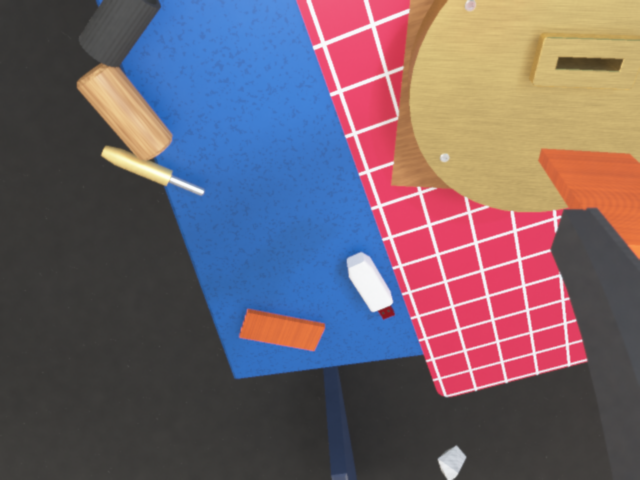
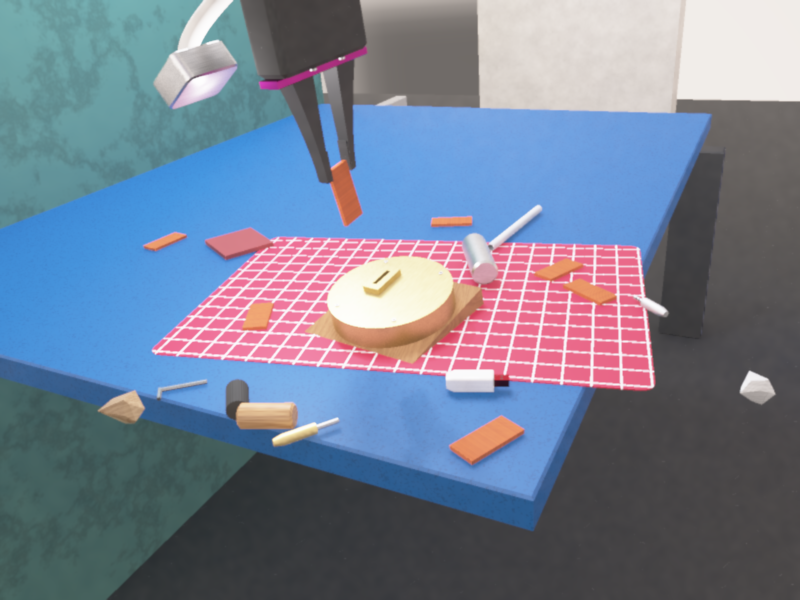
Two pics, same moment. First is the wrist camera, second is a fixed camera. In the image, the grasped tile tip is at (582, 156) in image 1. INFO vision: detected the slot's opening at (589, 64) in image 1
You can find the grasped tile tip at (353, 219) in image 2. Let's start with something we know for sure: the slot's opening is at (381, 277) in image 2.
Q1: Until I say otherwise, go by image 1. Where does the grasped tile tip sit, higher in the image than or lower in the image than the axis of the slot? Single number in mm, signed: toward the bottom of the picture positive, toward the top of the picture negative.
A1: 3.3
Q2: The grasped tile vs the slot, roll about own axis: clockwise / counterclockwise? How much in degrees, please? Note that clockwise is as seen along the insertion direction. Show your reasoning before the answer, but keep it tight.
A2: Across its tip, its midline runs from (581, 163) to (584, 150)
Matched to the slot, that would run from (581, 163) to (584, 150)
So it's rolled about 0°
Answer: 0°
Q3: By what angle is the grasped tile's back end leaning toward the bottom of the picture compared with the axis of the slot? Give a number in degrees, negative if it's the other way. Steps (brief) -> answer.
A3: Tip at (582, 156)
30 mm back along its center line: (626, 207)
If it were straight, that would be at (625, 217)
The difference has a component of 11.1 px toward the top of the picture
At about 4.11 px/mm, that's 11.1 / 4.11 = 2.7 mm
Its back end leans asin(2.7 / 30) = 5° that way, so its tip points toward the bottom of the picture
Answer: -5
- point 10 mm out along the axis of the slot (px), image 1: (598, 72)
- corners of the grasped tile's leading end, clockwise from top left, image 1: (541, 148), (629, 153), (624, 165), (537, 160)
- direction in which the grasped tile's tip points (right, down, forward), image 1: [0.13, -0.51, 0.85]
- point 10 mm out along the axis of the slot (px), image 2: (379, 268)
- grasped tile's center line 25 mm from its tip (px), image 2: (345, 193)
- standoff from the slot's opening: 73.8 mm
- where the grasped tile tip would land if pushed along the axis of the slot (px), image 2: (369, 291)
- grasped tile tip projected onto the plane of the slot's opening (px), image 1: (522, 70)
